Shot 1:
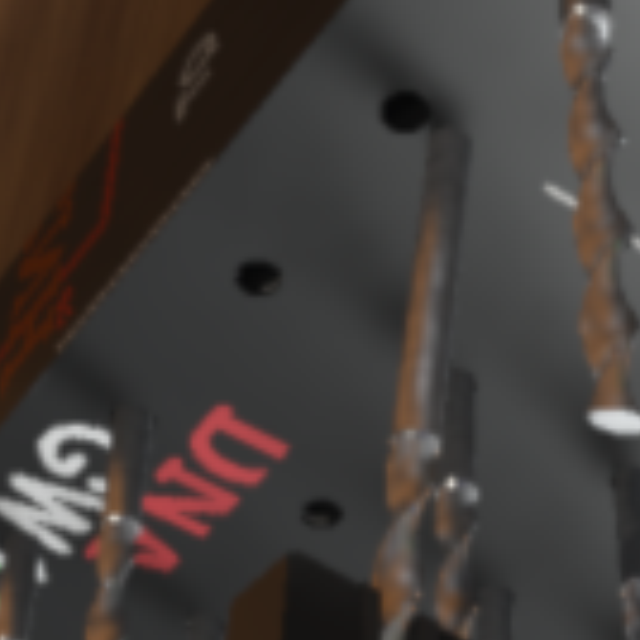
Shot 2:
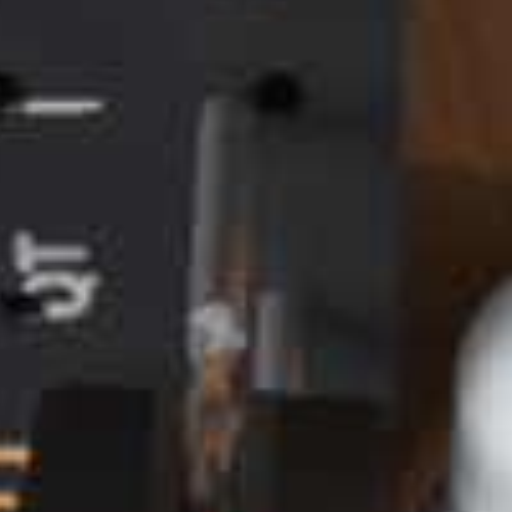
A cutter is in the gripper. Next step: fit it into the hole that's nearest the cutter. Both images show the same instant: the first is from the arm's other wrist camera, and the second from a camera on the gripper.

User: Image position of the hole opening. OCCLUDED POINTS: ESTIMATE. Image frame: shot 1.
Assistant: (404, 112)

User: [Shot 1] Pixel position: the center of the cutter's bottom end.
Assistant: (451, 141)

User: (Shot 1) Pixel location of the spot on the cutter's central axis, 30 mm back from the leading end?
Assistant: (408, 500)

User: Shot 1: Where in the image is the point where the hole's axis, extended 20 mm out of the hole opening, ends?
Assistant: (403, 315)

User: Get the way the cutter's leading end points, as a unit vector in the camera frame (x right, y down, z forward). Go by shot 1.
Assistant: [0.10, -0.85, 0.52]

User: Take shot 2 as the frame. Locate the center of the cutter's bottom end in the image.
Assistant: (226, 114)

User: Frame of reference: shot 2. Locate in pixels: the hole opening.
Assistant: (278, 94)

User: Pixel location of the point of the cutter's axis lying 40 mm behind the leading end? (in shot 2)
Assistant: (211, 486)

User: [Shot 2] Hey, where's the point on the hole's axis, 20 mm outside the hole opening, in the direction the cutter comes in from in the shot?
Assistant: (277, 292)

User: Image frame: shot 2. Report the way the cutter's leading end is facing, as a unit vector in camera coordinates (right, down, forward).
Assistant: [0.03, -0.44, 0.90]

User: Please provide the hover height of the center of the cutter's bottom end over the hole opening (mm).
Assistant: 1 mm

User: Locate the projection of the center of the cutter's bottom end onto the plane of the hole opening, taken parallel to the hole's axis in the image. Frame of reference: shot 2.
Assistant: (226, 103)

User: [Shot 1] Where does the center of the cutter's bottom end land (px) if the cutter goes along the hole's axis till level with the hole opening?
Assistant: (451, 129)

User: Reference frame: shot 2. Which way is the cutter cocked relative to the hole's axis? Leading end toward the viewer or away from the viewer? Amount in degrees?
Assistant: away, 8 deg

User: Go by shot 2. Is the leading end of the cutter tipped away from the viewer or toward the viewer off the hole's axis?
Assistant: away

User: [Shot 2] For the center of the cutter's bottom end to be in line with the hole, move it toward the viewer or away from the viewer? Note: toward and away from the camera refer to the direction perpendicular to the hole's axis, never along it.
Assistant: toward

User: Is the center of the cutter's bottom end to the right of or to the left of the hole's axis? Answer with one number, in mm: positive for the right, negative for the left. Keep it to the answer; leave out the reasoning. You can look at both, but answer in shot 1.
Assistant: 3

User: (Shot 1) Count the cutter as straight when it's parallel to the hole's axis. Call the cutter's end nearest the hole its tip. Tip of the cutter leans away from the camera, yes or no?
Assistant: No

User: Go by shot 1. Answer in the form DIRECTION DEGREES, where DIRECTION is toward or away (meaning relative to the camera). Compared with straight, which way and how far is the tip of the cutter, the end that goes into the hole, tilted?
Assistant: toward 6

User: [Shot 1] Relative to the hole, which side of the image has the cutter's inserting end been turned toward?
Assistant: Right
